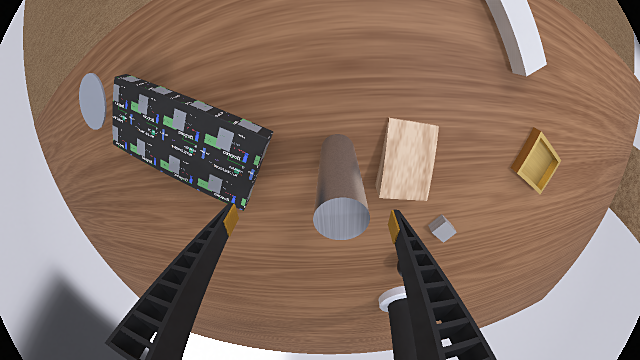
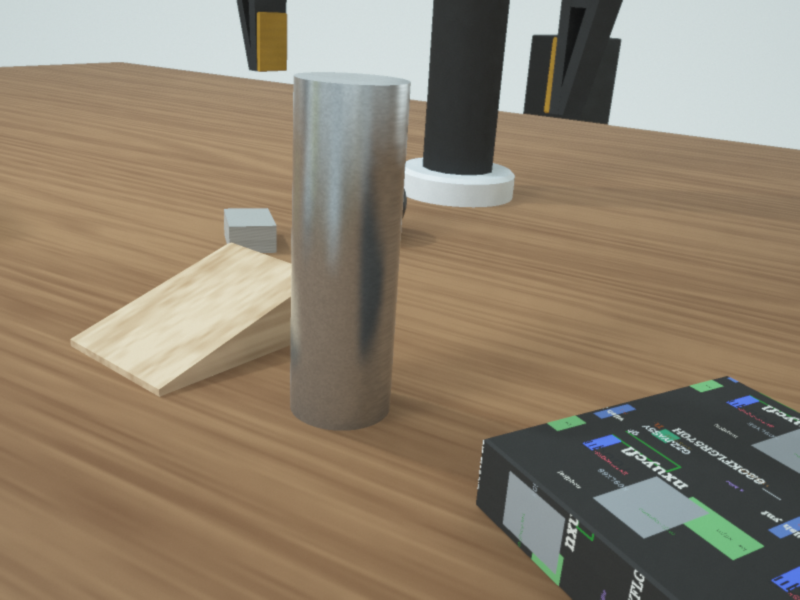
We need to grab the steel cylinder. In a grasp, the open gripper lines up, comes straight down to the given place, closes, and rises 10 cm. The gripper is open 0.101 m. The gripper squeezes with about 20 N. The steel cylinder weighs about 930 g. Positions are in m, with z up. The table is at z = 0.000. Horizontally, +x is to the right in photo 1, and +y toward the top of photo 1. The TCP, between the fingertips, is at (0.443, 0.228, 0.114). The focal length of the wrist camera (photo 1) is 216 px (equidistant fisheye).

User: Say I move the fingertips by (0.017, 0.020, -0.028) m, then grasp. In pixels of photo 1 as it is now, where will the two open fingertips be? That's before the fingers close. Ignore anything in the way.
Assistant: (267, 166) and (408, 170)

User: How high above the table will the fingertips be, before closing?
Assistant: 0.087 m

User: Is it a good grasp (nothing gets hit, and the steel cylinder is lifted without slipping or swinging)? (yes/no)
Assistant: no
